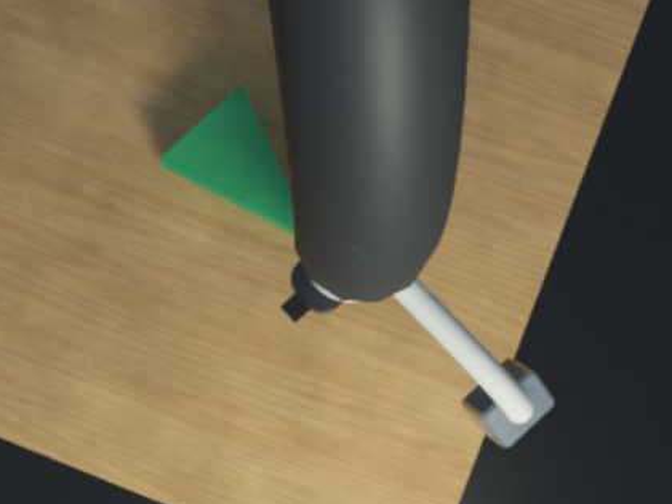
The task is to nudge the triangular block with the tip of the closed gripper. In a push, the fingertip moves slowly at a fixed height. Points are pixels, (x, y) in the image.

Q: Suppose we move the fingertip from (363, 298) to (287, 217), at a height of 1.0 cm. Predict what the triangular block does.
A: It slides along with almost no turn.
